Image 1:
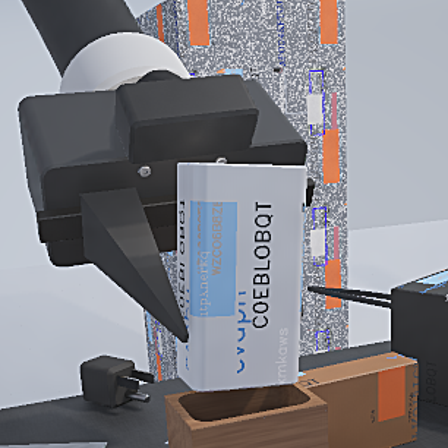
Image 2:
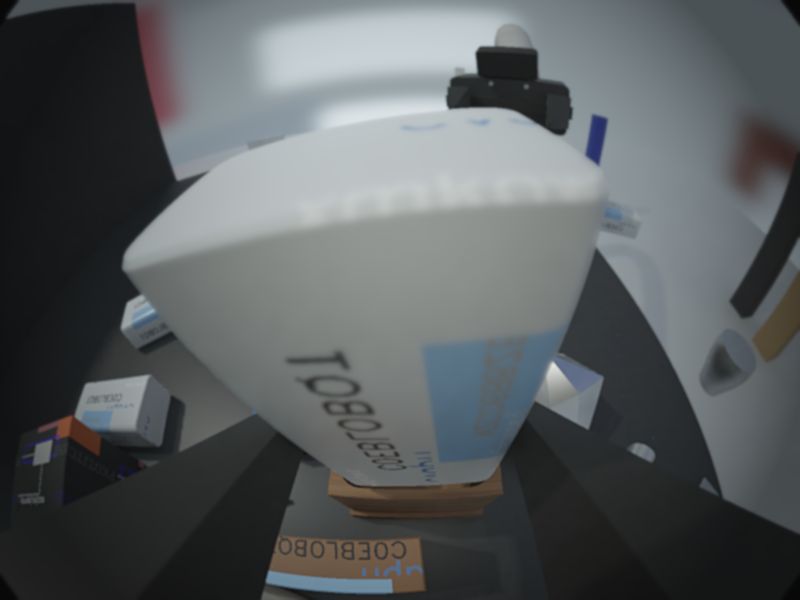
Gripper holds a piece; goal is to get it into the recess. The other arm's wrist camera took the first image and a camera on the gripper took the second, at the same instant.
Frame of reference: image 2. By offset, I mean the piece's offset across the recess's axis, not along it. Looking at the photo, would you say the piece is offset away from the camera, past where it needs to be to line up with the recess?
No
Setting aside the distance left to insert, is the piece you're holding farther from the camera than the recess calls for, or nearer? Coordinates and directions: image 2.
Nearer
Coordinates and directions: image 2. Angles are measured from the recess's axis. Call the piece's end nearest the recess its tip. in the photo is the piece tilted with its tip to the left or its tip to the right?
right
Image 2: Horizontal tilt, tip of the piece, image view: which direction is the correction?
Left
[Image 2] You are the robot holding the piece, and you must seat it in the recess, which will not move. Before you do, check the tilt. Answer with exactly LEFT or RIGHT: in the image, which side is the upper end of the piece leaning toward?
LEFT
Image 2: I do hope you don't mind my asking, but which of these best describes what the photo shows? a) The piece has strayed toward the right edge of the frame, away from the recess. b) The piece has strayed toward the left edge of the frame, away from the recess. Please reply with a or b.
a
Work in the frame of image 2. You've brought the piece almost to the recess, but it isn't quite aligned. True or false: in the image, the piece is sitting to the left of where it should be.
False
